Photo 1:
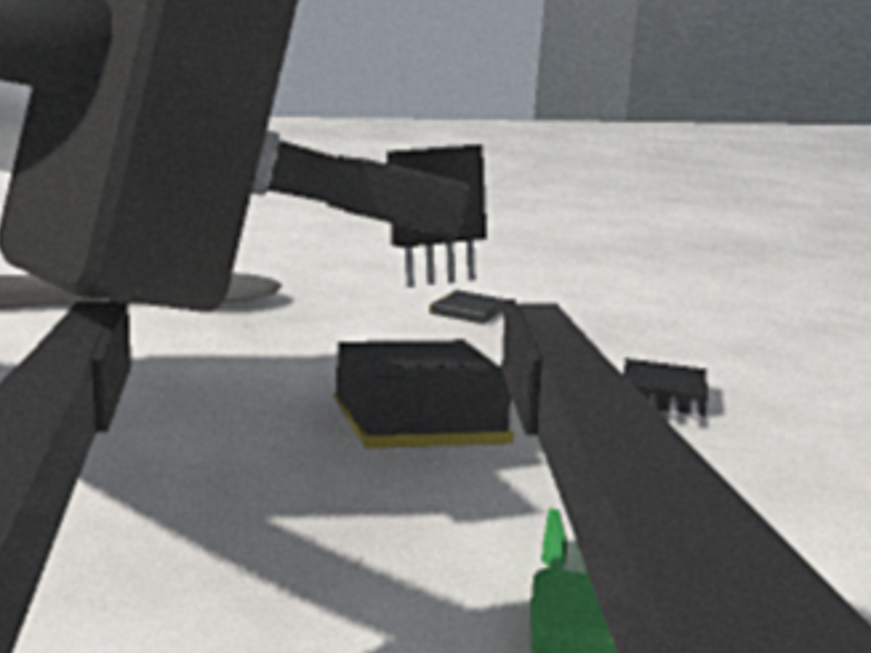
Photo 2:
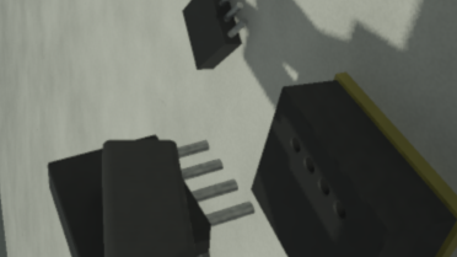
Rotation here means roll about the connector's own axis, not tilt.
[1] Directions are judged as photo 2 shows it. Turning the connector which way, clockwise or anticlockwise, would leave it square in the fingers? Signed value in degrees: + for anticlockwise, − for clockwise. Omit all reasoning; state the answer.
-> -7

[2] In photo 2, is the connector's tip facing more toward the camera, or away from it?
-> away

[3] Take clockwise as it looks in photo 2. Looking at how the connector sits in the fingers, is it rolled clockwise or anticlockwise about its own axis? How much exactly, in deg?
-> anticlockwise, 7°

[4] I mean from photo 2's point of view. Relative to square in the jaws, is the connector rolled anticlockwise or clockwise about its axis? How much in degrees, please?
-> anticlockwise, 7°
